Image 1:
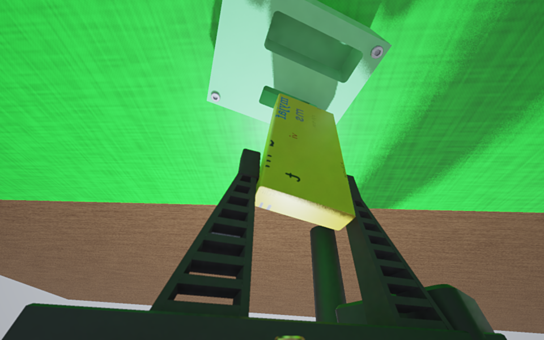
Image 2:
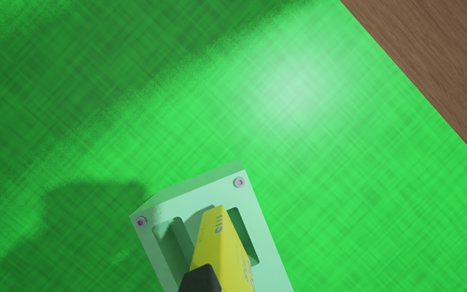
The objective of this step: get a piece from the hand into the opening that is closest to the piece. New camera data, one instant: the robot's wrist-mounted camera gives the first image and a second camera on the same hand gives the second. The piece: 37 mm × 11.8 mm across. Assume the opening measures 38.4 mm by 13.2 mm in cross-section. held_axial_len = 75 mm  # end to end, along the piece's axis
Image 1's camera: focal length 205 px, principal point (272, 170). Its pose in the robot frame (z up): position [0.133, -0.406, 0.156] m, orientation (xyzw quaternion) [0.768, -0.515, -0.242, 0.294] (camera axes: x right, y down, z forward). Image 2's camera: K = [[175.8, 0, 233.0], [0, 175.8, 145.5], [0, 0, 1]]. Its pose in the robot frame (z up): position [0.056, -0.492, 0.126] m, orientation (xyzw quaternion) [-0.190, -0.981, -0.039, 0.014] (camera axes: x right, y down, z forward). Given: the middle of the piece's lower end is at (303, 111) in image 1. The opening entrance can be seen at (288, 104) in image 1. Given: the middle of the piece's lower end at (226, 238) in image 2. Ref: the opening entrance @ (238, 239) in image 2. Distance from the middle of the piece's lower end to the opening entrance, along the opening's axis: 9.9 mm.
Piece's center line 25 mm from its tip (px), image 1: (303, 133)
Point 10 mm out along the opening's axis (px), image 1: (287, 112)
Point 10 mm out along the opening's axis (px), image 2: (239, 250)
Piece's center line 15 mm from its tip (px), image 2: (227, 259)
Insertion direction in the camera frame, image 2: [-0.04, -0.07, 1.00]
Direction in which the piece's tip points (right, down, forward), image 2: [-0.06, -0.12, 0.99]
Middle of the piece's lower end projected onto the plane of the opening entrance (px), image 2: (226, 228)
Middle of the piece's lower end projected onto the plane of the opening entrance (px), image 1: (302, 104)
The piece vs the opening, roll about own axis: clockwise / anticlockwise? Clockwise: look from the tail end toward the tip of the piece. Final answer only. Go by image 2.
Anticlockwise
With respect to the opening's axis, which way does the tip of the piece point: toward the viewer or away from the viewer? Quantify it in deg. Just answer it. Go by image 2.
Toward, 3°
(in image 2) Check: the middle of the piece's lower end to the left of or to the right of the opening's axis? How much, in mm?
Left, 6.5 mm
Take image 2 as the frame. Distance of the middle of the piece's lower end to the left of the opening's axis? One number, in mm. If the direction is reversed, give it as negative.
+6.5
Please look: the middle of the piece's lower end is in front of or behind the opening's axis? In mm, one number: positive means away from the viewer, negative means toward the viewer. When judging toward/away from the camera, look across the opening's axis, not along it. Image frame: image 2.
-7.4
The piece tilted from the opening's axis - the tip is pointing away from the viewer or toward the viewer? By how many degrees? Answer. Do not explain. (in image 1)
Away, 1°
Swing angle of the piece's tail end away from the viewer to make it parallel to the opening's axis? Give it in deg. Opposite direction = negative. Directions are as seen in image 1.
+1
